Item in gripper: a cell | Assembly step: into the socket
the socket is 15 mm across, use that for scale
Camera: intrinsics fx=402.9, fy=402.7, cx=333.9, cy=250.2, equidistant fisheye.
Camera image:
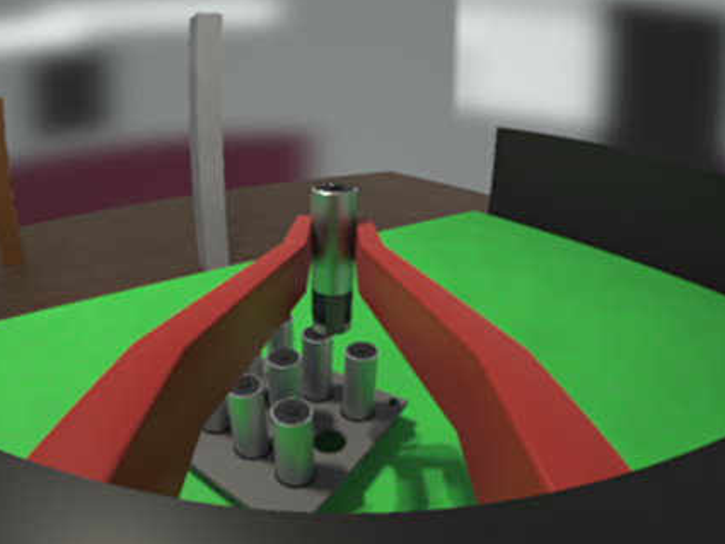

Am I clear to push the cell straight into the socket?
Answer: No. Shift the cell 4.4 mm nearer to the camera. Then push it straight in.

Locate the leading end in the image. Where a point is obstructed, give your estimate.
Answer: [331, 325]

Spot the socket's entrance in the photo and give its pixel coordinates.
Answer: [329, 439]

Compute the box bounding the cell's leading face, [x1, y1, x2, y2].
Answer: [311, 315, 351, 336]

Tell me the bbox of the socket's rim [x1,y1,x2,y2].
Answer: [311, 427, 346, 452]

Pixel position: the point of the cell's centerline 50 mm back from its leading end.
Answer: [334, 187]

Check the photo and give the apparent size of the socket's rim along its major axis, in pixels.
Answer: 35 px

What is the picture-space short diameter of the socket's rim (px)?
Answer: 25 px

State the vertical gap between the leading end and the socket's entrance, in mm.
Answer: 55.4 mm

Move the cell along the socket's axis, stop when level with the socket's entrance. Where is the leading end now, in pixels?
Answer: [329, 432]
